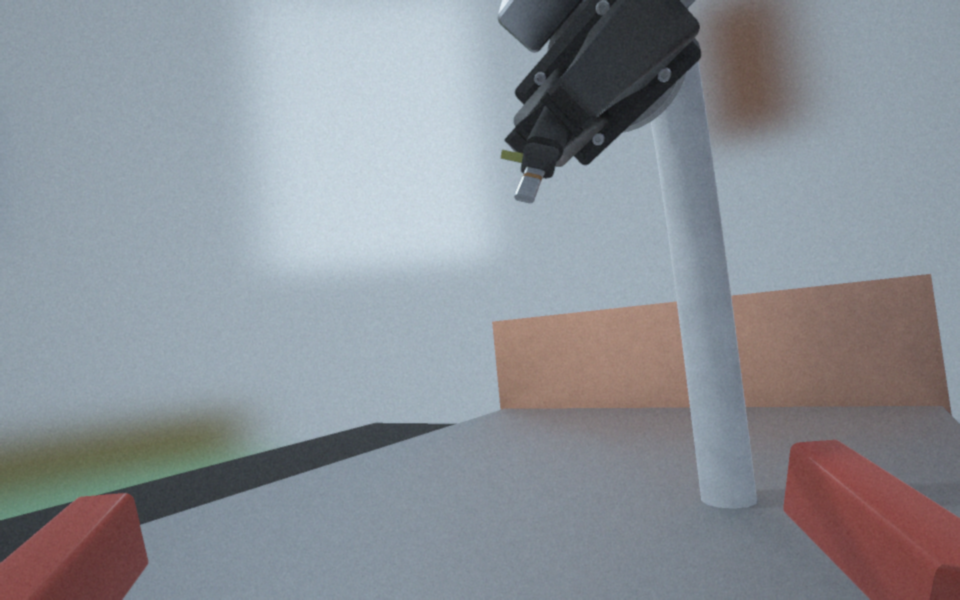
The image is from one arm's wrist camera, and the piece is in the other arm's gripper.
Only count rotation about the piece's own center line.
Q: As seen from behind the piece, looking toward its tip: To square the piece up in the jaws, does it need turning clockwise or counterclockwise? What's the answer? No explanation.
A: counterclockwise

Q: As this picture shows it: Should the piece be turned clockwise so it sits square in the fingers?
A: yes

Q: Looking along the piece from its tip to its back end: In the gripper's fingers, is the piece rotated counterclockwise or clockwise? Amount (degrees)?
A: counterclockwise, 32°

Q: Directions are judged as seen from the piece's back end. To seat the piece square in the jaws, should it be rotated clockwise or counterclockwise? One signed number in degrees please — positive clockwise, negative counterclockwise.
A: -32
